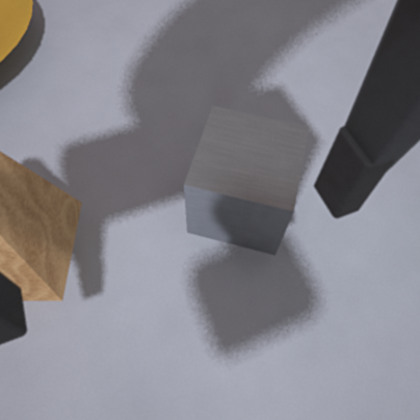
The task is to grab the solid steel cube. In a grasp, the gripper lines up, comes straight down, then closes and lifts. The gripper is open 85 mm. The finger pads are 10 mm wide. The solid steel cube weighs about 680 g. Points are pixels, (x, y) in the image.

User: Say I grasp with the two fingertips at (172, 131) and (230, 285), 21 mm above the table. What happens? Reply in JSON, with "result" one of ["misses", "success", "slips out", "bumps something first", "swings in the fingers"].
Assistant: {"result": "slips out"}
